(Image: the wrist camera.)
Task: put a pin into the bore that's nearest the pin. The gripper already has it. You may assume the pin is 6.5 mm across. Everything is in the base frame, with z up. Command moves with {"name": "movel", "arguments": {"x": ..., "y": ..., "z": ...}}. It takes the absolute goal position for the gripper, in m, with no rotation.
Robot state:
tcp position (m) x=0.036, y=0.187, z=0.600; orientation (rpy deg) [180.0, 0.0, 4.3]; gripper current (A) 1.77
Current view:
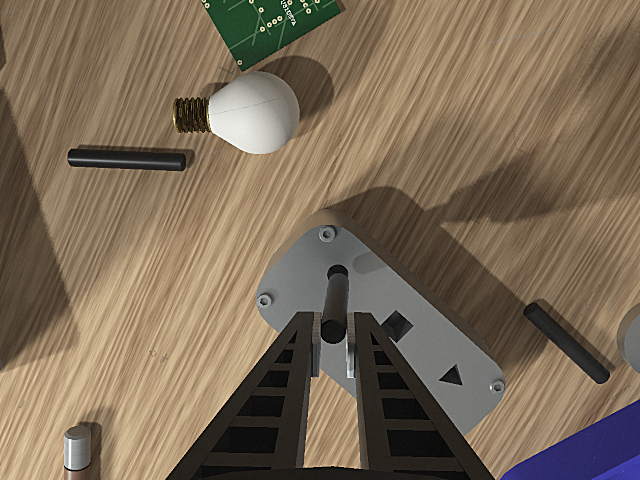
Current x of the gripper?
0.036 m
